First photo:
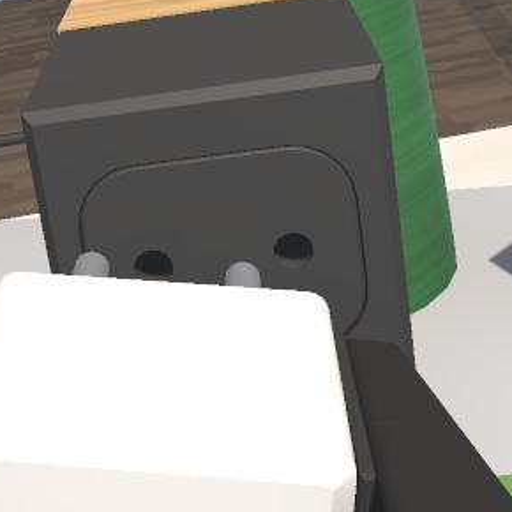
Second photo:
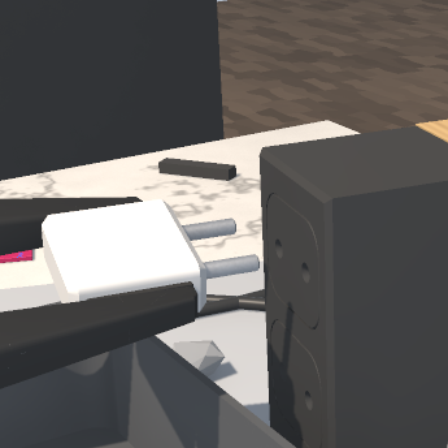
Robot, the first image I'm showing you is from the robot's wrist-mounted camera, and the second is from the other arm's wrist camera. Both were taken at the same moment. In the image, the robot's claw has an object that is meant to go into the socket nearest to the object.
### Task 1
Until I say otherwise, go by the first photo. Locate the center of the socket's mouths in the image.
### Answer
(223, 259)
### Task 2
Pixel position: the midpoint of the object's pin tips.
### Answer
(167, 271)
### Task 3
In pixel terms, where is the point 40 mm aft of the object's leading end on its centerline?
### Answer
(146, 453)
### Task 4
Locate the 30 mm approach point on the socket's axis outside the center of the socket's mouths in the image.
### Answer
(226, 373)
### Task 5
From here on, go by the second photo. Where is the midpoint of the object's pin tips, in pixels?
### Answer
(245, 243)
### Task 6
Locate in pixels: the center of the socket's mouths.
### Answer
(291, 260)
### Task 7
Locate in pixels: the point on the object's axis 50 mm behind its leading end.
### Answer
(56, 273)
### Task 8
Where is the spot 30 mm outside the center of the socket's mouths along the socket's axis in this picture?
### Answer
(181, 279)
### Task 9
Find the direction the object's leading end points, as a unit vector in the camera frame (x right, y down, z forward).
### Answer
[0.94, -0.17, 0.29]
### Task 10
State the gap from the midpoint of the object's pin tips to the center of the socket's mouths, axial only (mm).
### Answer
10 mm
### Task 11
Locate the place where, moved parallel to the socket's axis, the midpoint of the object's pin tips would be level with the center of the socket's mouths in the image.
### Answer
(282, 237)
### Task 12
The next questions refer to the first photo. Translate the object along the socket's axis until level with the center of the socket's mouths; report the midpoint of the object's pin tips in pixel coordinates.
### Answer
(169, 238)
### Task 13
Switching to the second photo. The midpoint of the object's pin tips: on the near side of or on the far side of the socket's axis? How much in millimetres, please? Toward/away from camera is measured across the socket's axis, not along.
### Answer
far side, 5 mm
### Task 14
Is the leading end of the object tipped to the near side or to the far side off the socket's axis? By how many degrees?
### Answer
near side, 1°
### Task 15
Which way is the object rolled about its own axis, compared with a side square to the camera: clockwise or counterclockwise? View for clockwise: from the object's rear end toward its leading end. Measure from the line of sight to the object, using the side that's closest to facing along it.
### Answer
clockwise
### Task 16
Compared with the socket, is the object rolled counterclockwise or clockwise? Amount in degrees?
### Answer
clockwise, 11°
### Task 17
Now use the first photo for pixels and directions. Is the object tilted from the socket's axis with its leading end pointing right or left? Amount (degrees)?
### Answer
right, 1°
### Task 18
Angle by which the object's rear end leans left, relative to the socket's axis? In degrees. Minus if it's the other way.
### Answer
1
